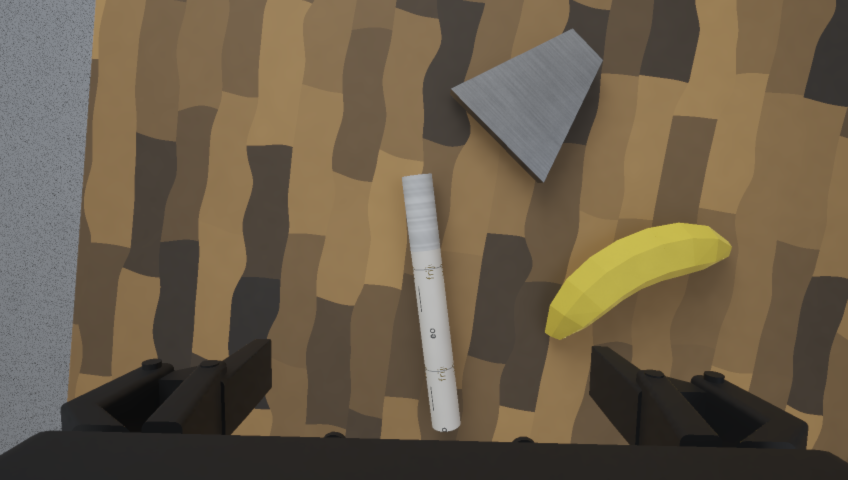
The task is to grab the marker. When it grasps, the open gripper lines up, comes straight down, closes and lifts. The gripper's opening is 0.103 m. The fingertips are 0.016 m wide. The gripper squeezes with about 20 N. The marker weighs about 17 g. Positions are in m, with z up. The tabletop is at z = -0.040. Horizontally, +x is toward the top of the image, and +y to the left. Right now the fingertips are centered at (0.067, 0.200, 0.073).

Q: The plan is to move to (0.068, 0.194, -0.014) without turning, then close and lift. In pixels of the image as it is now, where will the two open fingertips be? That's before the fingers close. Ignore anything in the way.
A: (341, 300) and (543, 304)

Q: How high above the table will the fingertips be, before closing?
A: 0.026 m

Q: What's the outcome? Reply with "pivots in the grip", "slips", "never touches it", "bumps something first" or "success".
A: never touches it

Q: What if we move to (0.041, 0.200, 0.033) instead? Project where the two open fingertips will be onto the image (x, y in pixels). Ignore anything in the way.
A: (306, 389) and (555, 395)

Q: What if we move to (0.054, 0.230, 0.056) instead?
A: (206, 380) and (488, 387)

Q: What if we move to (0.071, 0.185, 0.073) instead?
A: (317, 352) and (638, 359)

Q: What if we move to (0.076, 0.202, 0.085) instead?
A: (247, 349) and (595, 357)
